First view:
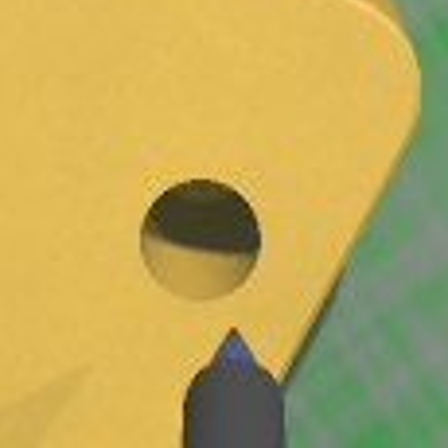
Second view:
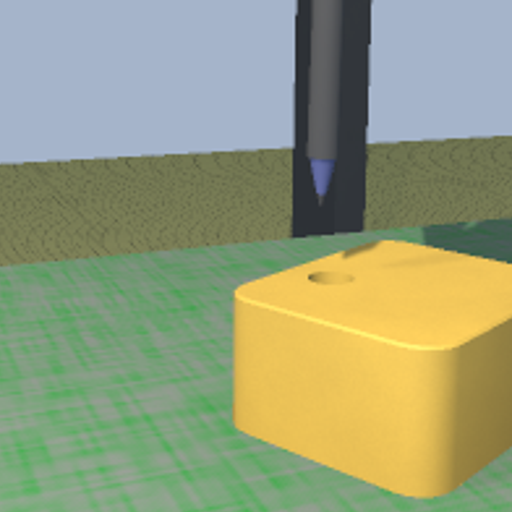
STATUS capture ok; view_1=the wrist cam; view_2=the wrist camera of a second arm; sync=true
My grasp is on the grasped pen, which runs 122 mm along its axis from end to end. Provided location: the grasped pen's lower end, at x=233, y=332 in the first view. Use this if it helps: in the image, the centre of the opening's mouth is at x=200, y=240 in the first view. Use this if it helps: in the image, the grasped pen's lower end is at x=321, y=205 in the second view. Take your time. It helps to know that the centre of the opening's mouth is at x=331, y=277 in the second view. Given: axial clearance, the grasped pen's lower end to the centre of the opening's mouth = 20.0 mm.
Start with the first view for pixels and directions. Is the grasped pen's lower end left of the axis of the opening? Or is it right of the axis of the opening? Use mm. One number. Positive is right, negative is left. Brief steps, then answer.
Leading end at x=233, y=332, opening at x=200, y=240
Gap along the axis ≈ 20.0 mm
Pushed straight in, it lands at x=232, y=245
Its miss has a component of 31.9 px right
Scale that way ≈ 9.61 px/mm
Offset = 31.9 / 9.61 = 3.3 mm
So: +3.3

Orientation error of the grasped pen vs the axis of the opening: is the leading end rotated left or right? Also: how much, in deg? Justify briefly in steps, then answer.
Leading end at x=233, y=332
10 mm back along its center line: x=233, y=387
If it were straight, that would be at x=234, y=383
The difference has a component of 0.9 px left
At about 11.57 px/mm, that's 0.9 / 11.57 = 0.1 mm
Its tail end leans asin(0.1 / 10) = 1° that way, so its leading end points right
So: Right, 1°
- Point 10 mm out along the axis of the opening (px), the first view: x=199, y=280
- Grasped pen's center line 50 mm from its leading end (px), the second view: x=327, y=19
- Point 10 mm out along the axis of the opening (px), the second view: x=331, y=242
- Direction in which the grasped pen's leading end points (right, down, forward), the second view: [-0.03, 0.99, 0.13]
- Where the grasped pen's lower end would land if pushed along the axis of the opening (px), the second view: x=319, y=276
